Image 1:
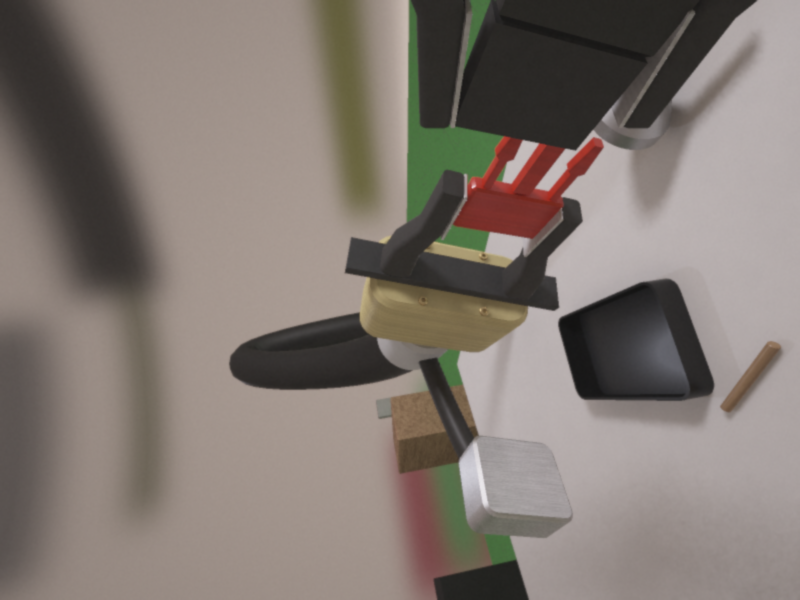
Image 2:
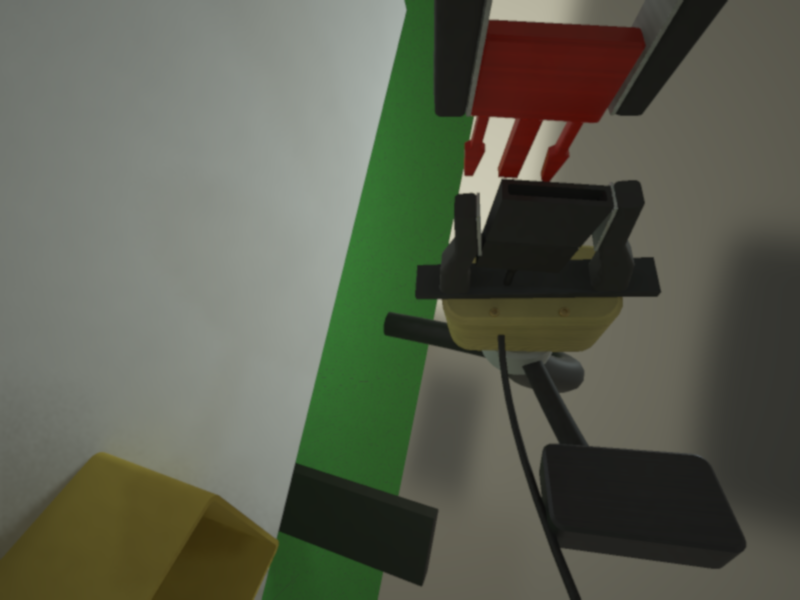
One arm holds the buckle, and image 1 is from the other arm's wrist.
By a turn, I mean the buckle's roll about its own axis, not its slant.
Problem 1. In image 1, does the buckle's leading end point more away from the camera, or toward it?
toward
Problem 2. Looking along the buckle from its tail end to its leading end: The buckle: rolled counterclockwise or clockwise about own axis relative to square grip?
clockwise
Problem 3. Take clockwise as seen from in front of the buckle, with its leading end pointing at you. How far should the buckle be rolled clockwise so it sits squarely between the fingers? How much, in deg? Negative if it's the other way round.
+4
